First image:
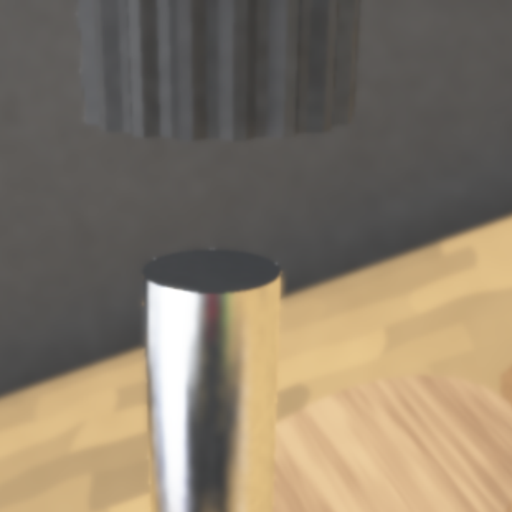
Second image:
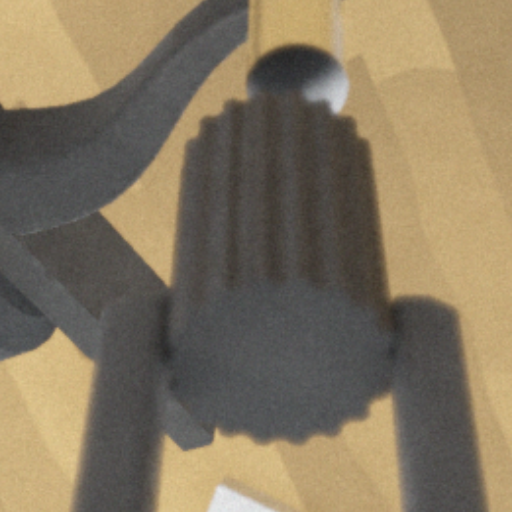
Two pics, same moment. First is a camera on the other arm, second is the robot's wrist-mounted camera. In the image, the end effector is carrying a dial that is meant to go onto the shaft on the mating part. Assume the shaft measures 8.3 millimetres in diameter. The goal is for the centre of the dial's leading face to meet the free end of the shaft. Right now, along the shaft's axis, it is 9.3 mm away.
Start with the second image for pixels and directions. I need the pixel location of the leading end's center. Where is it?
(277, 169)
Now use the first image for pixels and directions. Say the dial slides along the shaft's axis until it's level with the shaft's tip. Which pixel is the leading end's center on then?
(217, 281)
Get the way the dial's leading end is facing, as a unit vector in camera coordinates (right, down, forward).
[0.00, 0.90, 0.43]
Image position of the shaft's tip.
(211, 270)
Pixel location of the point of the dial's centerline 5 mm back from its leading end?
(218, 15)
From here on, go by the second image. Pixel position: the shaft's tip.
(297, 86)
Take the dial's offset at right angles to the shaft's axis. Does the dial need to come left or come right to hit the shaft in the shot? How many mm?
Right, 1.5 mm
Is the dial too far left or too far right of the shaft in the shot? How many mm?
Left, 1.5 mm
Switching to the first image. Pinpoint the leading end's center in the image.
(218, 115)
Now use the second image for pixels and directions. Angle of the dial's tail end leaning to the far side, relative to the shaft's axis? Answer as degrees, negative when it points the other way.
-1
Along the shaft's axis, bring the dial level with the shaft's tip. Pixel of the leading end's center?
(278, 101)
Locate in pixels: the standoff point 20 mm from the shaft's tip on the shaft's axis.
(299, 248)
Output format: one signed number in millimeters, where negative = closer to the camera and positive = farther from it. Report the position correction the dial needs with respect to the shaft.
-1.4
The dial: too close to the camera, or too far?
Too far
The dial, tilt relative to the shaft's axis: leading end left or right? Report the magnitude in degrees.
1 deg left
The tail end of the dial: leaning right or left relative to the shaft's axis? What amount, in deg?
1 deg right
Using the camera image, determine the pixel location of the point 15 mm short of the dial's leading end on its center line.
(279, 305)
